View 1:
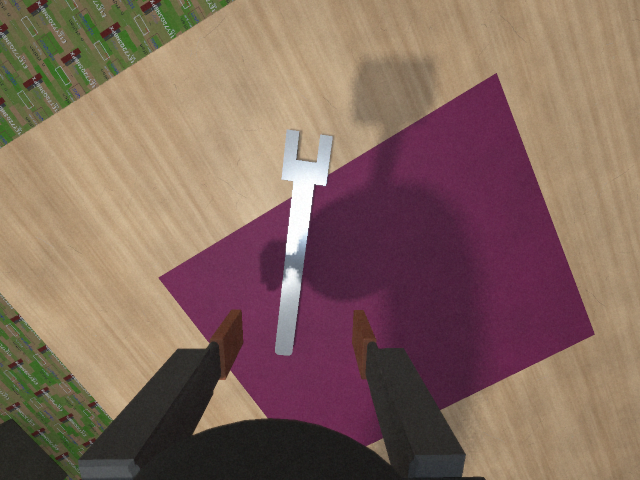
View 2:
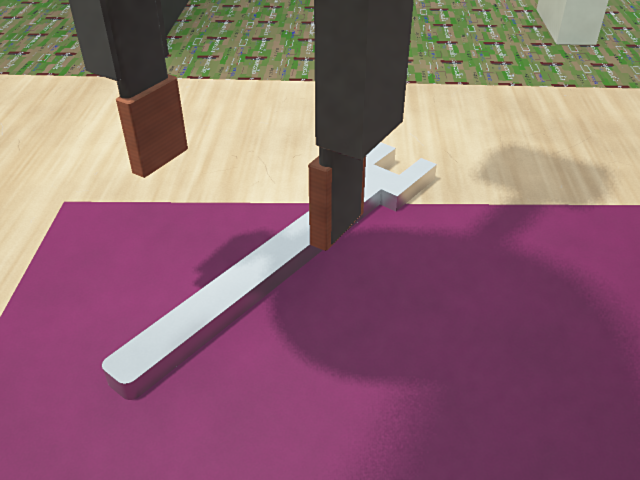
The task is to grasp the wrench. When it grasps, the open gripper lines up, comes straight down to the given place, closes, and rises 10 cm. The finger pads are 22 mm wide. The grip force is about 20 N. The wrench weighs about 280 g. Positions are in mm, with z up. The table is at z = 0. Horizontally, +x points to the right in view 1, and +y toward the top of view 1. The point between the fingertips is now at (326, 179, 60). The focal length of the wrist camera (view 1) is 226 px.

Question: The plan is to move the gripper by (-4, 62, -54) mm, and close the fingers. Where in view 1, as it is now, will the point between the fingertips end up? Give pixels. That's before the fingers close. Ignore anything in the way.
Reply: (296, 224)

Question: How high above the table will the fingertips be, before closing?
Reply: 6 mm

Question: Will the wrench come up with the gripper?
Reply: Yes.

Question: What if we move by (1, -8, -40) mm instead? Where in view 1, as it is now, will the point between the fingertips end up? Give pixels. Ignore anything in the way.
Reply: (302, 308)

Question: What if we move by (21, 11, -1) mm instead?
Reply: (328, 310)

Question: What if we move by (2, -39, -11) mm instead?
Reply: (302, 365)

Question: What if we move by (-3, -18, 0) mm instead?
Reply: (293, 350)

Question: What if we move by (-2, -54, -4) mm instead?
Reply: (297, 391)

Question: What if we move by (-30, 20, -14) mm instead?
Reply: (256, 289)

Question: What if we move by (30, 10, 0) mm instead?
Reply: (342, 312)
